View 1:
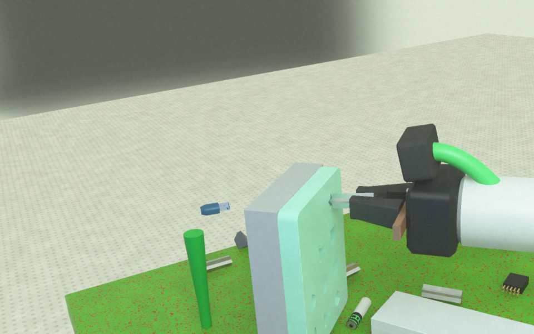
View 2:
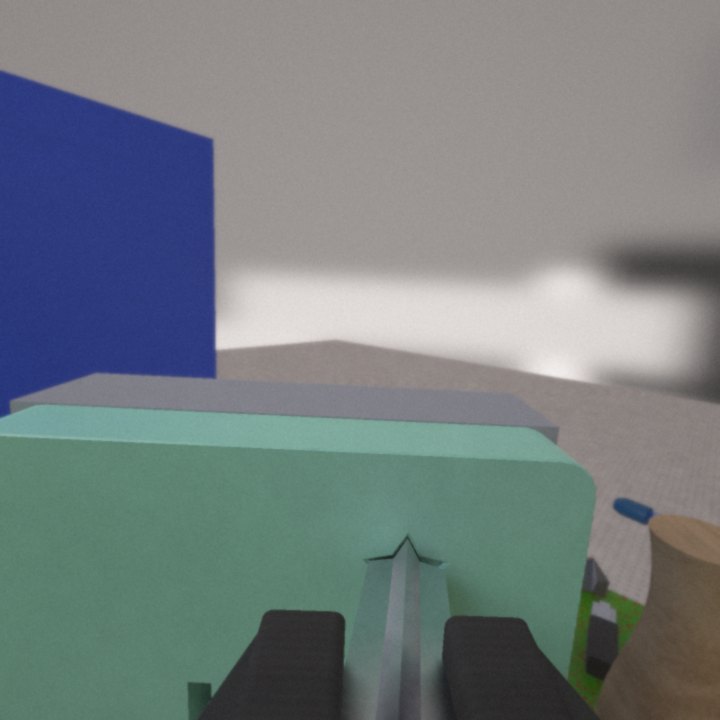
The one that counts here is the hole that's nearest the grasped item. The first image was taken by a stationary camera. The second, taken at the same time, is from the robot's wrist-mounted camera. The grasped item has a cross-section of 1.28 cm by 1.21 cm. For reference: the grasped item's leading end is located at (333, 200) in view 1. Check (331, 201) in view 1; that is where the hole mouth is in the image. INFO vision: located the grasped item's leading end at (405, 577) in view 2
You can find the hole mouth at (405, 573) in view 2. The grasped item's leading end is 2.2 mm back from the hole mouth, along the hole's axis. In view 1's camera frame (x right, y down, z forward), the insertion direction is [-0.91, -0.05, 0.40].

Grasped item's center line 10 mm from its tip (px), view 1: (343, 200)
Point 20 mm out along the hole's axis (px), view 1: (353, 203)
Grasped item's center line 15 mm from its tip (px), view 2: (402, 639)
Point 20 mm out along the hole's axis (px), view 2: (422, 682)
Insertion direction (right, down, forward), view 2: [0.00, -0.17, 0.98]
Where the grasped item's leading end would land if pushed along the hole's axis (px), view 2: (404, 568)
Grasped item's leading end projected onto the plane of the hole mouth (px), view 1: (331, 200)
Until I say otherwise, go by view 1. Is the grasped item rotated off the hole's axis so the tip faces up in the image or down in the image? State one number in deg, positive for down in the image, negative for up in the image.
4
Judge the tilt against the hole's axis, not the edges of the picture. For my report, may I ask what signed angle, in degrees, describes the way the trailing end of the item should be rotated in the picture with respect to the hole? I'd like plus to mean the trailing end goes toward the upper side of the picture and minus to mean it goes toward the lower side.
-4°
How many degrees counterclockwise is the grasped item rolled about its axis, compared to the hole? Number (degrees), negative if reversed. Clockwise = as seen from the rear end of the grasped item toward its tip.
1
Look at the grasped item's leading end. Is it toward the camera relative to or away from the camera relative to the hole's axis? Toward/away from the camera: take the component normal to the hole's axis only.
Toward
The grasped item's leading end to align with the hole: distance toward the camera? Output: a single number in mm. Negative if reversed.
-0.7
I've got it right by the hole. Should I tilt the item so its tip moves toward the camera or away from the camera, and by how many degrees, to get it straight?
Tip toward the camera, 11°
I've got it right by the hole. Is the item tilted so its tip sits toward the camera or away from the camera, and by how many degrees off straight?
Tip away from the camera, 11°
